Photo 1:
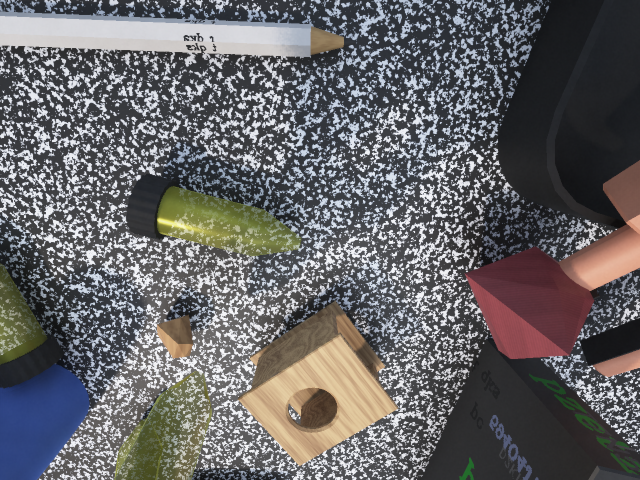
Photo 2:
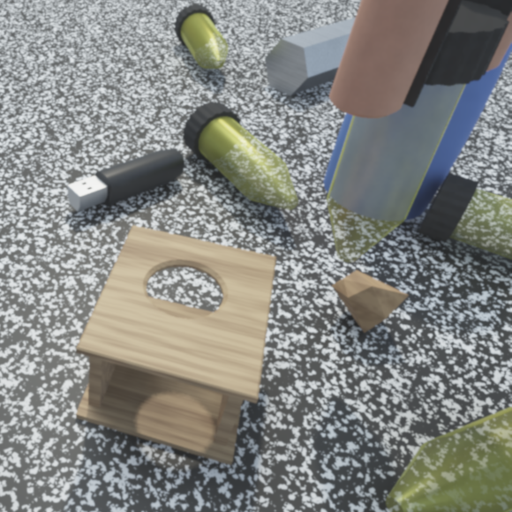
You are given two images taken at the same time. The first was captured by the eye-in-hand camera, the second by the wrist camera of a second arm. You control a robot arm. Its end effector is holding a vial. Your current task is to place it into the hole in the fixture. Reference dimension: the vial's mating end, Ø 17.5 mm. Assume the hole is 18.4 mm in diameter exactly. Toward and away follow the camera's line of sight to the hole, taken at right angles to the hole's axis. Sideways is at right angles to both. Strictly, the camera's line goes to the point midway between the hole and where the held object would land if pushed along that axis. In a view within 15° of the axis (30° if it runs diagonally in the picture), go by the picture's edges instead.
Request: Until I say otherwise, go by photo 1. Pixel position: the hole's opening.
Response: x=312, y=410
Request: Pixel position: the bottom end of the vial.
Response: x=197, y=376
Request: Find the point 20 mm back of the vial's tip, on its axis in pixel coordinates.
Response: x=178, y=421
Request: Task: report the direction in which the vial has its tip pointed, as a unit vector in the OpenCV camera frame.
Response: [-0.04, -0.31, 0.95]
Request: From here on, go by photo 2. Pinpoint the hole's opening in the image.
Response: x=185, y=287
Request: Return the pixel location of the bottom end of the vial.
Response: x=346, y=257
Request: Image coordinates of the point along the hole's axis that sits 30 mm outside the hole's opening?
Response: x=206, y=180
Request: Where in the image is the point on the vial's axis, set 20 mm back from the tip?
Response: x=372, y=189
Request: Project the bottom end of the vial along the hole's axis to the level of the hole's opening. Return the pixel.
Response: x=344, y=260
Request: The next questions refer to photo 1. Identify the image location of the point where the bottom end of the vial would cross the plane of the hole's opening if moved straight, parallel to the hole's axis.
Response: x=198, y=373
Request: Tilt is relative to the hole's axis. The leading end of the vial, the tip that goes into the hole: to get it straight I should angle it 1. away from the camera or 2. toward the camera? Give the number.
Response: 1
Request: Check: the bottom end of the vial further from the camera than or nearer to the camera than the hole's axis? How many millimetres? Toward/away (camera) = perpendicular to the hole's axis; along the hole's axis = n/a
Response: 6.5 mm nearer
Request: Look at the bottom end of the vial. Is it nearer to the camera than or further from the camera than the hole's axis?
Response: Nearer
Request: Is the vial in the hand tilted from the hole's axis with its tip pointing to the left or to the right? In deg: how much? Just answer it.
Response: 2° left
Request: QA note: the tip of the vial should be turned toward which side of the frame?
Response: Right
